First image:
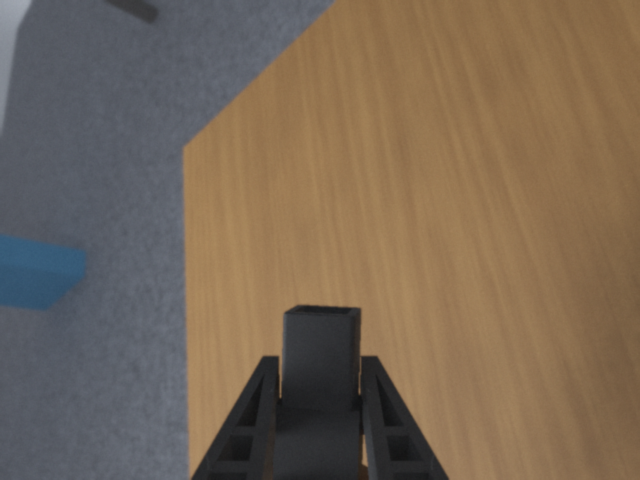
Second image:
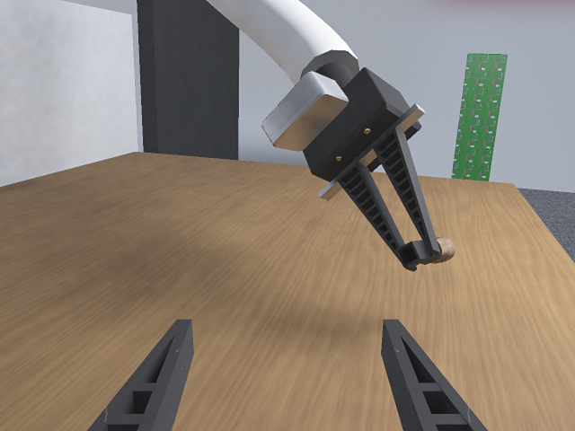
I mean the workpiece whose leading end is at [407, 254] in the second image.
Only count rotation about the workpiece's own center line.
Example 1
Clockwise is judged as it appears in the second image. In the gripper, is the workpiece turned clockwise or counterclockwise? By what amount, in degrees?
clockwise, 10°
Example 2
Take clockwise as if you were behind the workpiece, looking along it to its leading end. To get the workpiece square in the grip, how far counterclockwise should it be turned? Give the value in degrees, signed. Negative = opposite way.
-10
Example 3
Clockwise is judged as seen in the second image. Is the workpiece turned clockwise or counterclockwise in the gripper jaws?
clockwise
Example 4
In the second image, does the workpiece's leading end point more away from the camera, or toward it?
toward
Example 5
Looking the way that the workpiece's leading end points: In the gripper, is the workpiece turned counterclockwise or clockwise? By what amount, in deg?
counterclockwise, 10°
